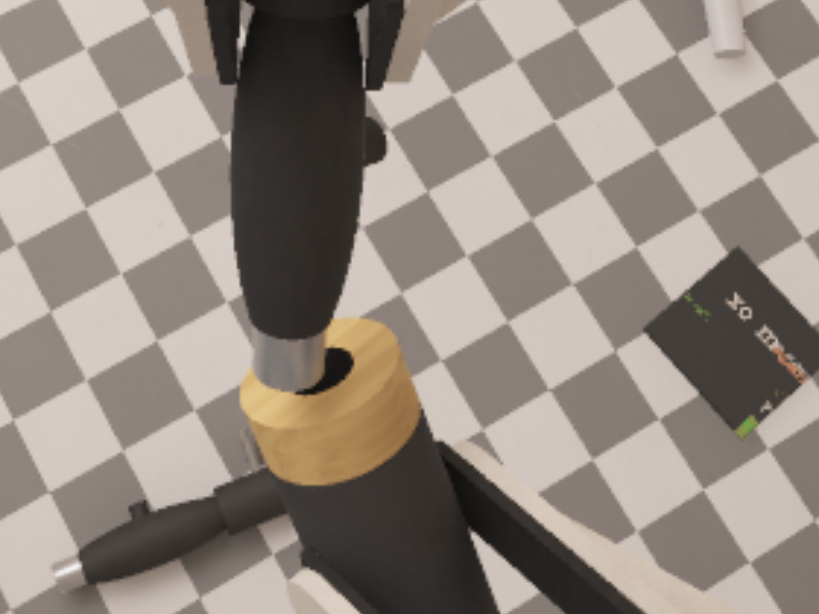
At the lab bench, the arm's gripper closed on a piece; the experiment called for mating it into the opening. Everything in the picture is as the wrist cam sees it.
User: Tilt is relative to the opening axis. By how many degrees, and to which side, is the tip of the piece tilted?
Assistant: 20° to the left
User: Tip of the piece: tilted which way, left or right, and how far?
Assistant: 20° to the left
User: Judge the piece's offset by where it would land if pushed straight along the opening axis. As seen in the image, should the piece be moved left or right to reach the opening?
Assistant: Right
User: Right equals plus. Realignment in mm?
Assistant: 3 mm
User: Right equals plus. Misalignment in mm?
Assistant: -3 mm
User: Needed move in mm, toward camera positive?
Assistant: -6 mm
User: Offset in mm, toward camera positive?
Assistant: 6 mm
